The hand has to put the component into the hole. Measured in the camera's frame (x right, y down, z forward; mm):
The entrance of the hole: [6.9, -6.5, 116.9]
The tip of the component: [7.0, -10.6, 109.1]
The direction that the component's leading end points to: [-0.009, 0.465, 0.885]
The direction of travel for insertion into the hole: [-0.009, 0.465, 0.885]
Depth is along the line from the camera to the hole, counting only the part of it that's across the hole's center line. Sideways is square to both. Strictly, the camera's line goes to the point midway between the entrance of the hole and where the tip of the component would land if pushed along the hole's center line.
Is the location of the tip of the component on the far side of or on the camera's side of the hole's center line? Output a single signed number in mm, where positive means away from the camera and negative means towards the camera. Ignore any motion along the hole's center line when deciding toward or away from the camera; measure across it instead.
0.0

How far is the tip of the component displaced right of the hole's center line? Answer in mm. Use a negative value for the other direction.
0.0

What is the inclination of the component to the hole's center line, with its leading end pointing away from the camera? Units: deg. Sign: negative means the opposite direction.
0
